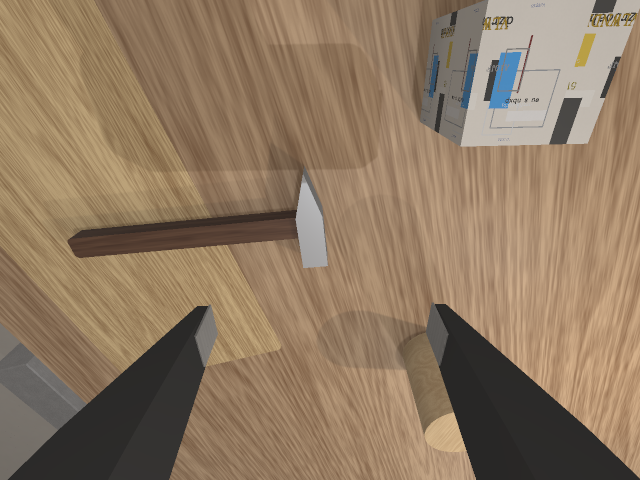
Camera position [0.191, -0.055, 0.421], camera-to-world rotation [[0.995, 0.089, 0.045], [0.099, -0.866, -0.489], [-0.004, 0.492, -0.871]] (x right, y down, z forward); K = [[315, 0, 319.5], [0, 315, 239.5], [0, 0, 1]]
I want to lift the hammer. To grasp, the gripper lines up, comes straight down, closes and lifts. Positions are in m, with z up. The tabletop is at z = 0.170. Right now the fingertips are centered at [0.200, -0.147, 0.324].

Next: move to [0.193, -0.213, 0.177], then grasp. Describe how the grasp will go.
It's held firmly, and lifts cleanly.
